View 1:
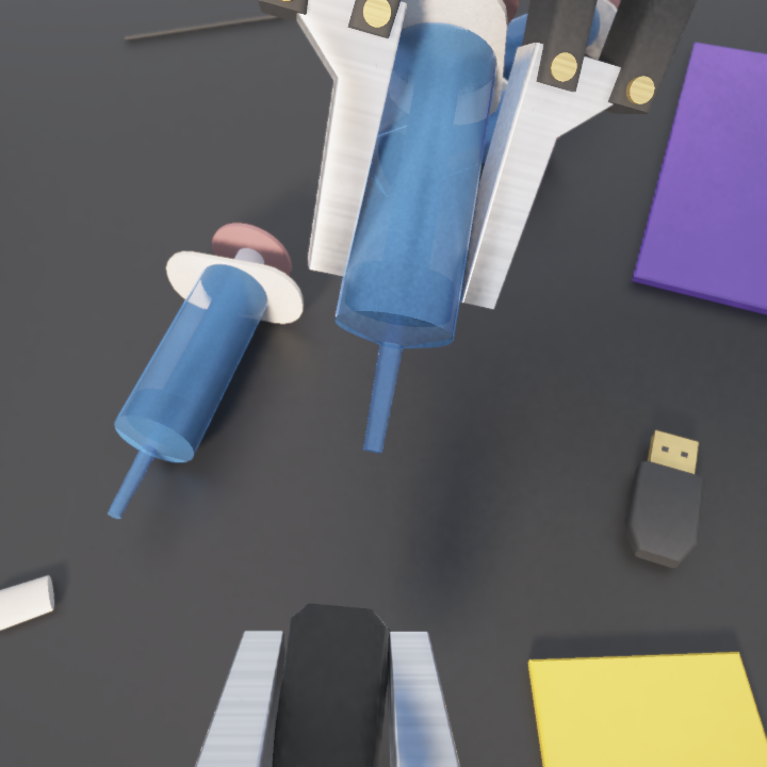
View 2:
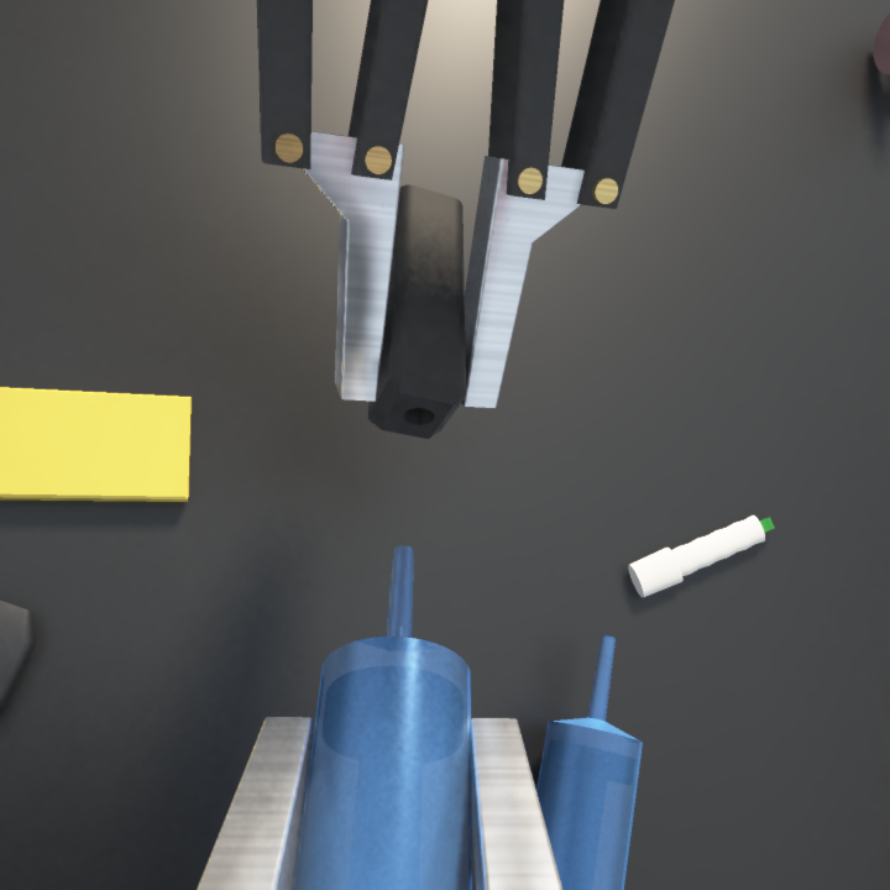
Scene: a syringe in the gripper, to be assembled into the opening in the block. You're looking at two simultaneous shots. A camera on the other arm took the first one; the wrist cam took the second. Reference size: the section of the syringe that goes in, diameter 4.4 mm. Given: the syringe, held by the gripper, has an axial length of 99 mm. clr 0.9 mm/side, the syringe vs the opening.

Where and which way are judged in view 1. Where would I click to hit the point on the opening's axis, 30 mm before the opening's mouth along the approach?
(361, 443)
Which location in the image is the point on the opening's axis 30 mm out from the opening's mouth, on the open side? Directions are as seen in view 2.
(416, 560)
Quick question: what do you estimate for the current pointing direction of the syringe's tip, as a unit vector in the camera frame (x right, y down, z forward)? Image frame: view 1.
[-0.17, 0.97, -0.18]
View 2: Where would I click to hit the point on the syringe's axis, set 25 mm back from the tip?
(395, 683)
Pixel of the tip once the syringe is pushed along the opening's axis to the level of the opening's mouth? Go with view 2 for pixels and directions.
(407, 414)
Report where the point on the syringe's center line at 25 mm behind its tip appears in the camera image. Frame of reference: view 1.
(395, 323)
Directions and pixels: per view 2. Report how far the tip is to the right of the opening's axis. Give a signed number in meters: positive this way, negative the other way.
-0.0022
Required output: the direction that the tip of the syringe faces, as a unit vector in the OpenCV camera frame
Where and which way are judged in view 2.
[0.01, -0.73, 0.69]
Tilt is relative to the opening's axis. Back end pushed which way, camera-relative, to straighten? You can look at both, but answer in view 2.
Away from the camera.
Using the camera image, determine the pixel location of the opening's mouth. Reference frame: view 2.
(418, 416)
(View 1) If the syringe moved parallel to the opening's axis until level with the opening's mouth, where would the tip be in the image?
(355, 611)
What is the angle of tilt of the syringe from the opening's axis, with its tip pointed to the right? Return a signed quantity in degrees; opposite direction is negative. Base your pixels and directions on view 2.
1.5
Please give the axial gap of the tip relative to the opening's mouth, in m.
0.0286
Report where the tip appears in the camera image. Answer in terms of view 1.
(372, 451)
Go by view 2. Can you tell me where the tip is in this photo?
(403, 551)
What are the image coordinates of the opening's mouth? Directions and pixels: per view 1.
(342, 609)
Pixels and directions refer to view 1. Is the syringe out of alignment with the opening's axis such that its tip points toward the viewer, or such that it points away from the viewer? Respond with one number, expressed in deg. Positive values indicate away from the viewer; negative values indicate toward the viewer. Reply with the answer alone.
12.6
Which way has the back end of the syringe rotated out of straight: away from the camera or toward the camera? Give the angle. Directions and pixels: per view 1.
Toward the camera, 12.6°
